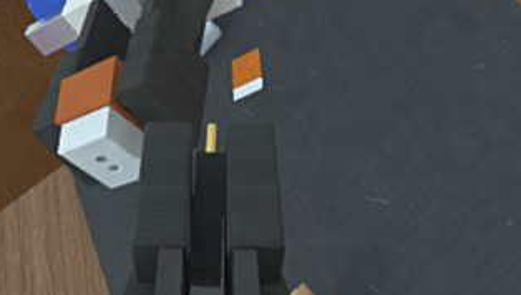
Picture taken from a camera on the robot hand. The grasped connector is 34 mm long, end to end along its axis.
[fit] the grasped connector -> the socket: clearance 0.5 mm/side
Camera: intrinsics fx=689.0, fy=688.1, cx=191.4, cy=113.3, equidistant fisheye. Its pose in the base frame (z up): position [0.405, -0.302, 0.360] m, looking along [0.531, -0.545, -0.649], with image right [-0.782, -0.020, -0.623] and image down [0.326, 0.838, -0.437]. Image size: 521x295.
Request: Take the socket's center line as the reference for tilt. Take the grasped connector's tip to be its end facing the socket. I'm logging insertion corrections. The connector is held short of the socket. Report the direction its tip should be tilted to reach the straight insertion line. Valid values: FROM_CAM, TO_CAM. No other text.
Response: FROM_CAM
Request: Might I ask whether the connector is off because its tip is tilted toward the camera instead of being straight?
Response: Yes
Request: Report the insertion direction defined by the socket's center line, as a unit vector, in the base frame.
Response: [0.03, -1.00, -0.04]
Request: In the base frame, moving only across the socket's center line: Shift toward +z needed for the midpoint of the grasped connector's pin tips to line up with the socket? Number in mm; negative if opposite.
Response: -2.7
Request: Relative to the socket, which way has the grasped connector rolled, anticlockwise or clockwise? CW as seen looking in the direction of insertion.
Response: Clockwise
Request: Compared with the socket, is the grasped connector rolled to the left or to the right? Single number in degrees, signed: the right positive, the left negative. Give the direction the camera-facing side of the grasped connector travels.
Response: +33
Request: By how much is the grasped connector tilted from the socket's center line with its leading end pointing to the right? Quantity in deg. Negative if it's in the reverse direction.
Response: +1
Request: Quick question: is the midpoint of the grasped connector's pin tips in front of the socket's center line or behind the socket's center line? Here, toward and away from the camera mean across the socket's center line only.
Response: In front
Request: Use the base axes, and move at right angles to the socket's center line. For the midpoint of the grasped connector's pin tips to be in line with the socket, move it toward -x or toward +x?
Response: +x
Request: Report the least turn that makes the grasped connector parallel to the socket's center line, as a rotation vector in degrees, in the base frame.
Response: [1, 0, 3]
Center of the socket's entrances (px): [108, 164]
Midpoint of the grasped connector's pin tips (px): [212, 132]
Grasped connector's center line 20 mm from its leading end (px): [208, 215]
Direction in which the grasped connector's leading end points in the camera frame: [0.05, -0.84, 0.54]
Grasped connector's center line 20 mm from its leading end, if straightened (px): [211, 213]
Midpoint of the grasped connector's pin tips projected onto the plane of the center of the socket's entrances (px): [212, 111]
